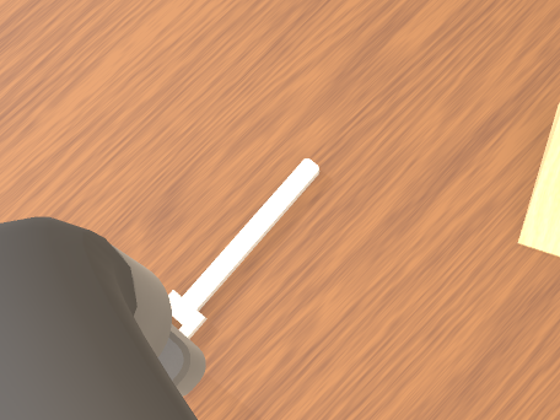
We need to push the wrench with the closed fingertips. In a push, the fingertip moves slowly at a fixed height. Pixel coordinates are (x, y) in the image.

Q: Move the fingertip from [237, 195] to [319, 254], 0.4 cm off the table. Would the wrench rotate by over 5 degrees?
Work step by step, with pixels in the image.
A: In the image, it goes mostly right.
The center of mass is at [231, 257].
The push's line passes above the center of mass.
Pushing right, above the center of mass, turns it clockwise.
Answer: Yes
